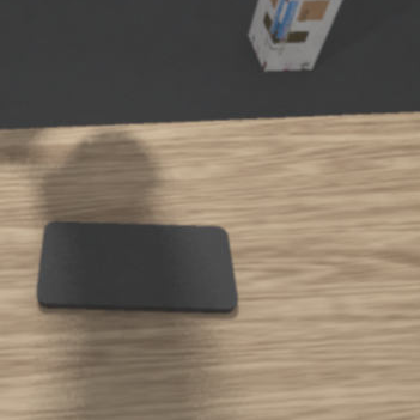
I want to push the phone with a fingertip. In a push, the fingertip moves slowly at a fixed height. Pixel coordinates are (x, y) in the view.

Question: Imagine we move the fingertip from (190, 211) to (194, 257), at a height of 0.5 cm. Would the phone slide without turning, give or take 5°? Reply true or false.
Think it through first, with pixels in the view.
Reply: In the view, it goes mostly down.
The center of mass is at (136, 265).
The push's line passes right of the center of mass.
Pushing down, right of the center of mass, turns it clockwise.
Answer: false
